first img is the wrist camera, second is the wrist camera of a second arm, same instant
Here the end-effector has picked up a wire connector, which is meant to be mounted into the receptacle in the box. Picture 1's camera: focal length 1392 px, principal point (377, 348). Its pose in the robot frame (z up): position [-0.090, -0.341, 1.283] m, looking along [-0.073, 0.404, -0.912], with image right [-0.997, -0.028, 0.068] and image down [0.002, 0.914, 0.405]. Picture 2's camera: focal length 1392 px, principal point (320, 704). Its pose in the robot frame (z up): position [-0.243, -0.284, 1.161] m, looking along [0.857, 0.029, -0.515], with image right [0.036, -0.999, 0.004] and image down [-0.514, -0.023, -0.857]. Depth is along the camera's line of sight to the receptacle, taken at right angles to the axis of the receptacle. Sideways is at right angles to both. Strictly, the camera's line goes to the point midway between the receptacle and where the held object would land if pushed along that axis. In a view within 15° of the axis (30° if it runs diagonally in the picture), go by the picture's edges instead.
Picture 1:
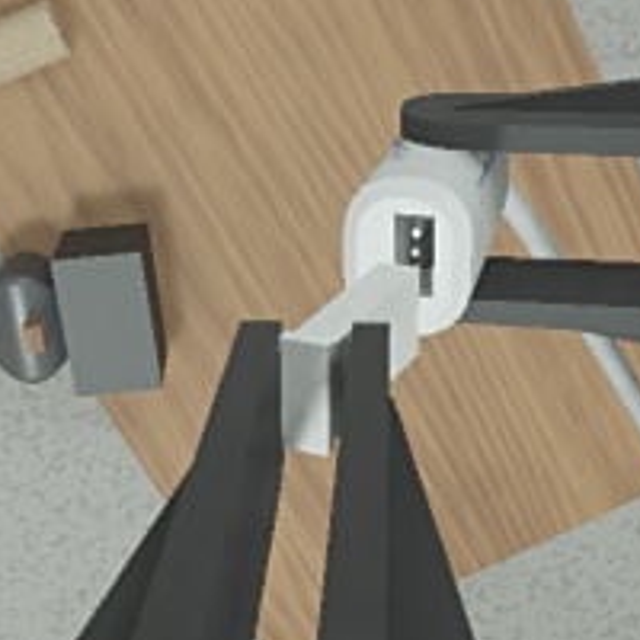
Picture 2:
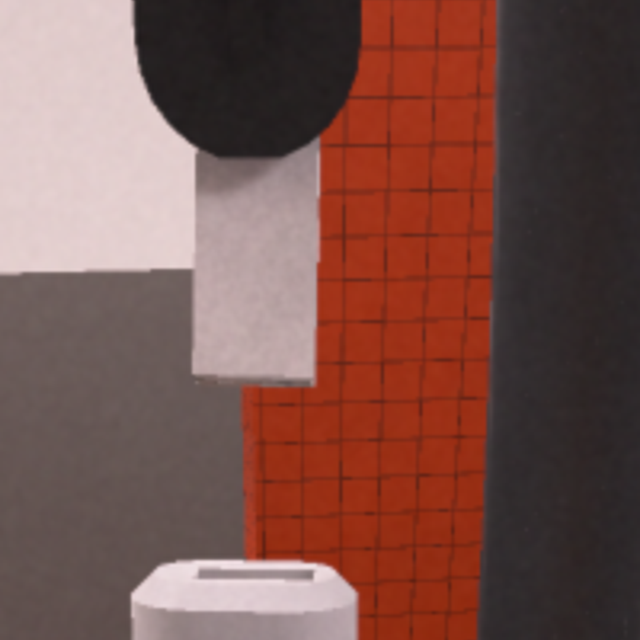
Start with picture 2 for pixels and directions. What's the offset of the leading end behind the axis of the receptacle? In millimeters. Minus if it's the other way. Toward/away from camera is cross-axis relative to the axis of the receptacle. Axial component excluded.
-1.6
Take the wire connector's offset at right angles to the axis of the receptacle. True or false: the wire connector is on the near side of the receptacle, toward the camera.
True
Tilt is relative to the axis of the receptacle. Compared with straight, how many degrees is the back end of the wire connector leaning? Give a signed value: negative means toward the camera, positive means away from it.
+10°
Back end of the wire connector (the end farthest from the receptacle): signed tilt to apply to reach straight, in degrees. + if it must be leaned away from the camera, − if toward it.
-10°
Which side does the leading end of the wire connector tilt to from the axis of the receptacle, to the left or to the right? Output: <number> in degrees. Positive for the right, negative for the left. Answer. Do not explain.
-1
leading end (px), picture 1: (399, 307)
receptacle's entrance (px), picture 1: (414, 256)
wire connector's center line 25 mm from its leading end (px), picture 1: (320, 380)
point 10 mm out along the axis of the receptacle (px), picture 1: (401, 280)
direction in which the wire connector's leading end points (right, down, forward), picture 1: [0.37, -0.36, 0.86]
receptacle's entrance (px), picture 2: (255, 574)
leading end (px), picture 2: (254, 382)
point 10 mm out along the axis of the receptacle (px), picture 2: (255, 479)
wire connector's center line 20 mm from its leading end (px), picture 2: (258, 178)
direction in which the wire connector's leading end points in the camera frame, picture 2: [-0.02, 1.00, 0.09]
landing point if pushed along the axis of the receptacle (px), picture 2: (254, 577)
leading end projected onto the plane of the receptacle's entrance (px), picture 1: (425, 257)
